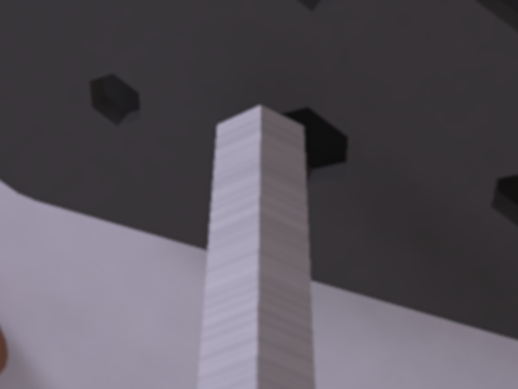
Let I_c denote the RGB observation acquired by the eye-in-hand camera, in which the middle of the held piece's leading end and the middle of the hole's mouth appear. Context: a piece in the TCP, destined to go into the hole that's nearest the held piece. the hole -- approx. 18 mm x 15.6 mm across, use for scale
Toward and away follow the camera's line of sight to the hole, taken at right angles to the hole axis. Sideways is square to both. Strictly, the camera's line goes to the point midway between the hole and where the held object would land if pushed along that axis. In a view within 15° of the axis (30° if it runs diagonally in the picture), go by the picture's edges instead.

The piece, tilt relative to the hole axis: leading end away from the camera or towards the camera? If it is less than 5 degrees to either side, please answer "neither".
Away
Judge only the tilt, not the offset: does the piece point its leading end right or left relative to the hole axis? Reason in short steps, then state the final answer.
Leading end at (260, 141)
30 mm back along its center line: (258, 263)
If it were straight, that would be at (187, 253)
The difference has a component of 65.7 px right
At about 6.73 px/mm, that's 65.7 / 6.73 = 9.8 mm
Its tail end leans asin(9.8 / 30) = 19° that way, so its leading end points left
Final answer: Left
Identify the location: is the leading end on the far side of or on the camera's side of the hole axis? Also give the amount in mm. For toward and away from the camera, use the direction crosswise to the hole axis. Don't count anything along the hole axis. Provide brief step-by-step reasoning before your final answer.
Leading end at (260, 141), hole at (306, 146)
Gap along the axis ≈ 10.3 mm
Pushed straight in, it lands at (280, 109)
Its miss has a component of 18.2 px towards the camera
Scale that way ≈ 4.21 px/mm
Offset = 18.2 / 4.21 = 4.3 mm
Final answer: 4.3 mm to the camera's side
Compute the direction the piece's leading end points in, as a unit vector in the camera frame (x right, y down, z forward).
[0.03, -0.55, 0.83]
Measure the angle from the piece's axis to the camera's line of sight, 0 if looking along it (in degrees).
37
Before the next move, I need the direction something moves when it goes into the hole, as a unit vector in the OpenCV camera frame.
[0.38, -0.51, 0.77]
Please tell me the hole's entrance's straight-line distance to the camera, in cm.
18.4 cm
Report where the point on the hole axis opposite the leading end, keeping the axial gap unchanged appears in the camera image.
(286, 180)
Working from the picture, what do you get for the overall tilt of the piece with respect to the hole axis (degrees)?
21
